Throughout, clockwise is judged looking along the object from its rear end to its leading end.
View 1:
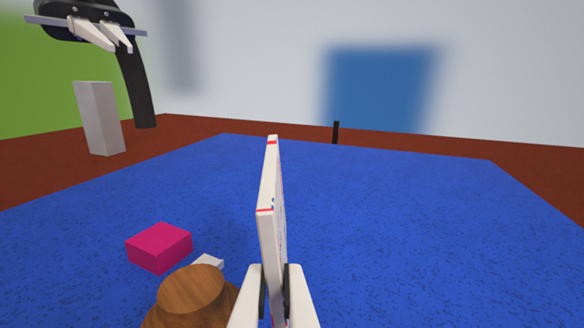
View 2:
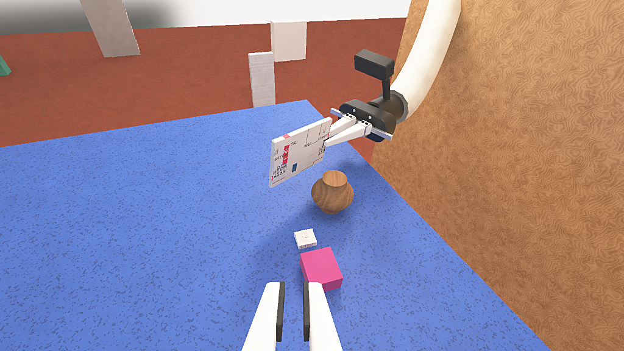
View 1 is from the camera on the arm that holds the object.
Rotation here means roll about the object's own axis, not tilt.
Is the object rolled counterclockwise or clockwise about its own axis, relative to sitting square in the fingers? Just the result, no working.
counterclockwise
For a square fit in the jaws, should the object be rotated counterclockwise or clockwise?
clockwise
